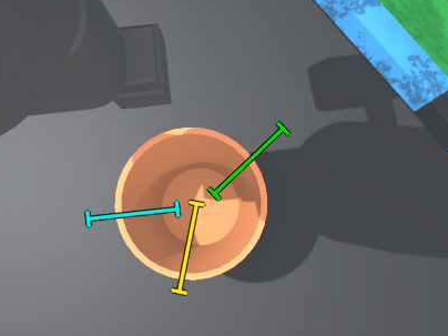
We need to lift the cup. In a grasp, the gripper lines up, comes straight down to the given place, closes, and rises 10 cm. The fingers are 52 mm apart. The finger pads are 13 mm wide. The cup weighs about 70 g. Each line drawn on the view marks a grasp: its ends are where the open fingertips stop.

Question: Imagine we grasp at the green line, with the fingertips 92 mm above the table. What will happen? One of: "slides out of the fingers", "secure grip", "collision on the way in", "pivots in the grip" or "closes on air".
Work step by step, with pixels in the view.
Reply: Open fingertips: (214, 193) and (283, 128)
Way in: clear.
Between the pads: nothing. They close 3 mm short of it.
Answer: closes on air
